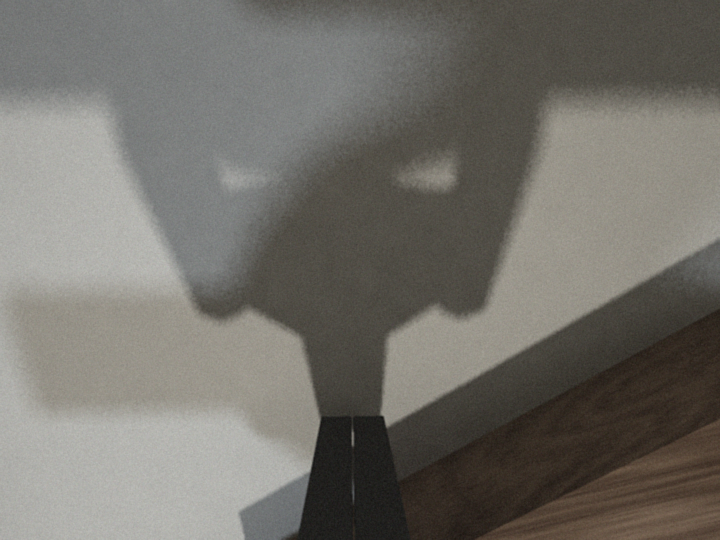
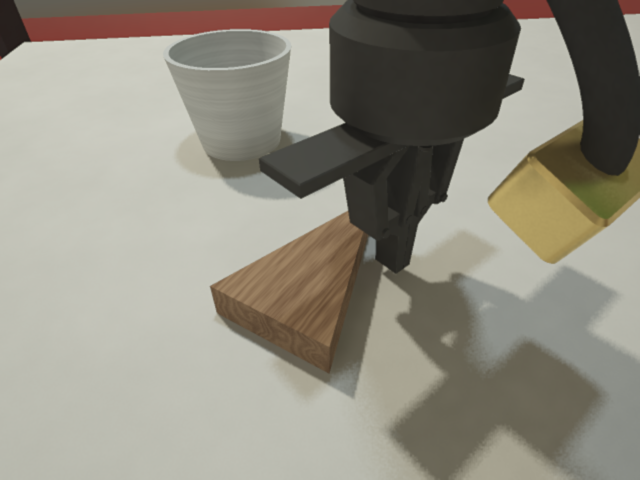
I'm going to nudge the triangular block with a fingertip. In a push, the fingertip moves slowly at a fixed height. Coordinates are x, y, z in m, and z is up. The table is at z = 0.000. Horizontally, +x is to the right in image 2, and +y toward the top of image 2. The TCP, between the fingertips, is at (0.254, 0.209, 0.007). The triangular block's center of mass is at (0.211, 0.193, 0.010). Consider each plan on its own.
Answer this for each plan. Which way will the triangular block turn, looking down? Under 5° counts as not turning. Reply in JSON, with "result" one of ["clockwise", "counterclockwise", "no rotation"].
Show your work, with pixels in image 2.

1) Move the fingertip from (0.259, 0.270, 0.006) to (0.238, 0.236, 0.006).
Center of mass: (309, 280)
Path: (388, 196) to (358, 231)
The line of the push goes through the center of mass.
That leaves almost no lever to turn it.
Answer: {"result": "no rotation"}

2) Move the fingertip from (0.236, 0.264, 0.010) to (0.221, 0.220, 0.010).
Center of mass: (309, 280)
Path: (352, 196) to (328, 244)
Looking along the push, its line passes 0.001 m left of the center of mass.
The fingertip meets that side 60° from head-on, so it slides along it, and the force ends up left of the center of mass.
That turns it clockwise.
Answer: {"result": "clockwise"}

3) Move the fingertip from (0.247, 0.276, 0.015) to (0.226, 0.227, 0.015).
Center of mass: (309, 280)
Path: (368, 179) to (338, 228)
Looking along the push, its line passes 0.001 m left of the center of mass.
The fingertip meets that side 63° from head-on, so it slides along it, and the force ends up left of the center of mass.
That turns it clockwise.
Answer: {"result": "clockwise"}

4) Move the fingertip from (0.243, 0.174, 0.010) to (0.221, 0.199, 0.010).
Center of mass: (309, 280)
Path: (377, 310) to (330, 272)
Looking along the push, its line passes 0.012 m right of the center of mass.
Pushing on the right turns it counterclockwise.
Answer: {"result": "counterclockwise"}

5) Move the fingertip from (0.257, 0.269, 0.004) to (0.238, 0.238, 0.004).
Center of mass: (309, 280)
Path: (385, 200) to (357, 231)
Looking along the push, its line passes 0.001 m right of the center of mass.
That leaves almost no lever to turn it.
Answer: {"result": "no rotation"}

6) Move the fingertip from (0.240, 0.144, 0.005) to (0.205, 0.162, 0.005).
Center of mass: (309, 280)
Path: (376, 372) to (295, 338)
Looking along the push, its line passes 0.030 m left of the center of mass.
Pushing on the left turns it clockwise.
Answer: {"result": "clockwise"}

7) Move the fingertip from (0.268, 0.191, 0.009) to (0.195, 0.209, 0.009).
Center of mass: (309, 280)
Path: (425, 283) to (280, 260)
Looking along the push, its line passes 0.011 m right of the center of mass.
Pushing on the right turns it counterclockwise.
Answer: {"result": "counterclockwise"}

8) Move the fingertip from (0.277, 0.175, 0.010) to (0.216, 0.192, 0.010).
Center of mass: (309, 280)
Path: (451, 306) to (319, 282)
The line of the push goes through the center of mass.
That leaves almost no lever to turn it.
Answer: {"result": "no rotation"}
